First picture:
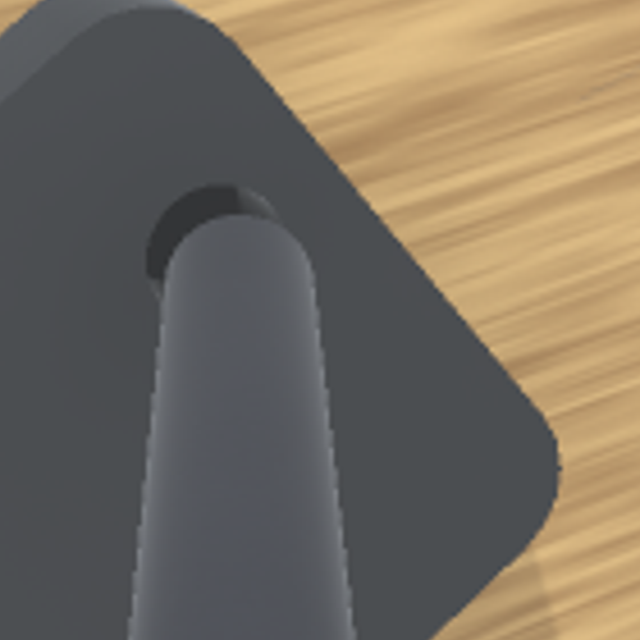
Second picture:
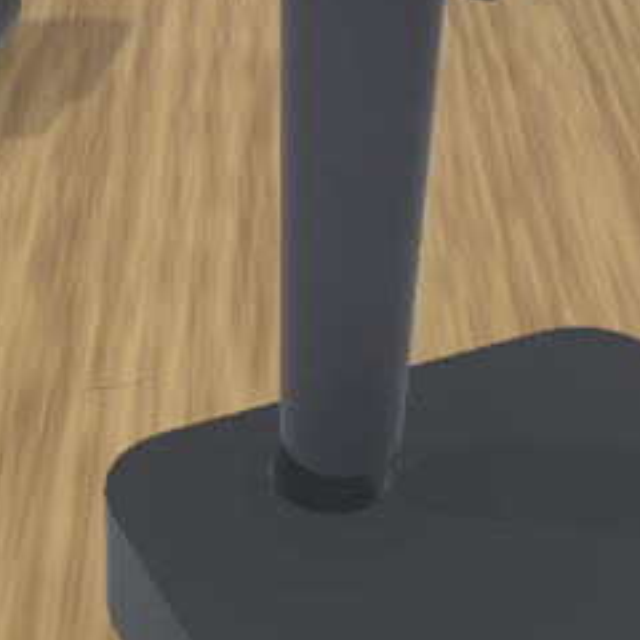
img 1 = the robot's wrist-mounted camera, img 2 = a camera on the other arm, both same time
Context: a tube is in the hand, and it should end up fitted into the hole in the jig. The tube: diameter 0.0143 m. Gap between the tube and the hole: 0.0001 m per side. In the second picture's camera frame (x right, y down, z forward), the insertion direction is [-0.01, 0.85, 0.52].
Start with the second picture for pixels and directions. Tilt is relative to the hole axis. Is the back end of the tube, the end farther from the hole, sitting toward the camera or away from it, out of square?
Toward the camera

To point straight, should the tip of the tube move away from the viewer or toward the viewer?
toward

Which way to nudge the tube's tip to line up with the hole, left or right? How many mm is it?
1 mm left

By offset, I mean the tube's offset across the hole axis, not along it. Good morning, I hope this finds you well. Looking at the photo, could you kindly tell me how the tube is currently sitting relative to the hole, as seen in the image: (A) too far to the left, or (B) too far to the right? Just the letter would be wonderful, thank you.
B
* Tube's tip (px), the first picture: [239, 285]
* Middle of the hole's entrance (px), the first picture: [216, 254]
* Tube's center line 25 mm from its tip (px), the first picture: [240, 387]
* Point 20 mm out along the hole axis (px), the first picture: [283, 317]
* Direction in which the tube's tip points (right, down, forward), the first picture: [-0.04, -0.29, 0.96]
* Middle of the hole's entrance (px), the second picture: [329, 473]
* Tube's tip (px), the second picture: [340, 425]
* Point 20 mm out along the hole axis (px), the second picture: [339, 335]
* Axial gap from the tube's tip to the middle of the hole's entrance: 7 mm
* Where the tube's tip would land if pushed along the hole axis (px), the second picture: [336, 474]
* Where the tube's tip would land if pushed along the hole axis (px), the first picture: [216, 263]
